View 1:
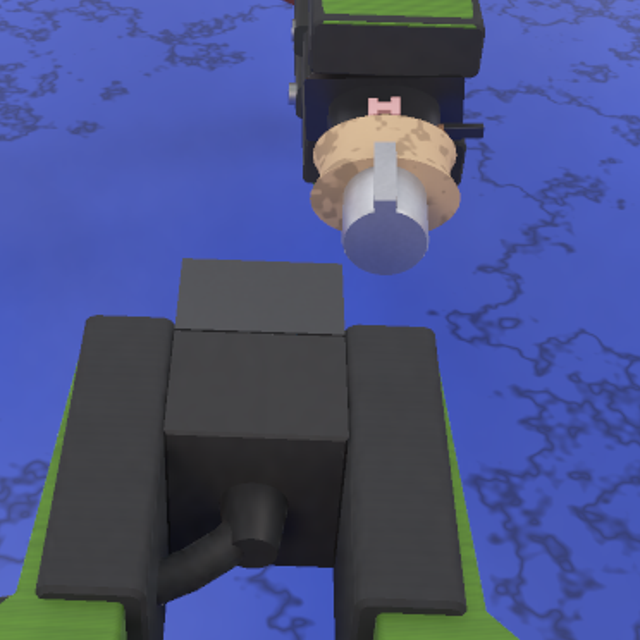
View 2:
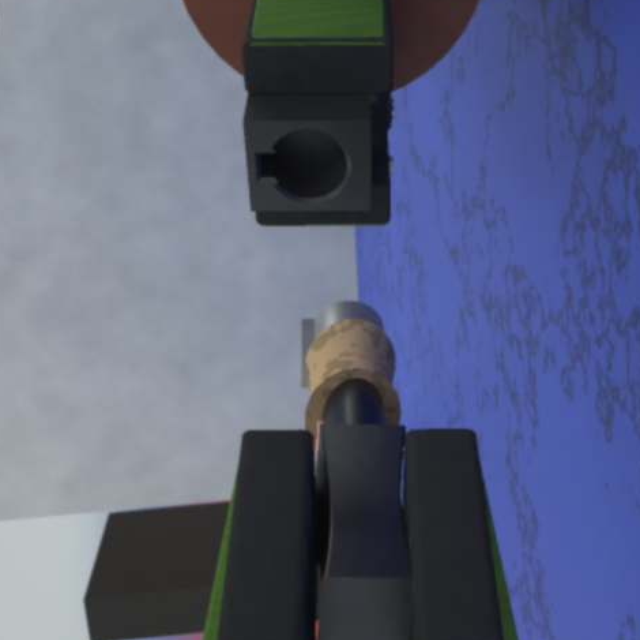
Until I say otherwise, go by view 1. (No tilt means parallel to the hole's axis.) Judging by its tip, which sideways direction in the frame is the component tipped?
Left

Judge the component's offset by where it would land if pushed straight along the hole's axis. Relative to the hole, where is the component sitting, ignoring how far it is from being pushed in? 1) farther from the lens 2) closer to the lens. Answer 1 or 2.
1

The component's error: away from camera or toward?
Away from the camera.

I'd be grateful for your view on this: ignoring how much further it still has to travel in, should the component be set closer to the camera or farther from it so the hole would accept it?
closer

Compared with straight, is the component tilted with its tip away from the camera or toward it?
It's tilted with its tip toward the camera.

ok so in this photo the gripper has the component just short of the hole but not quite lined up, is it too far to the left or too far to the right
too far to the right
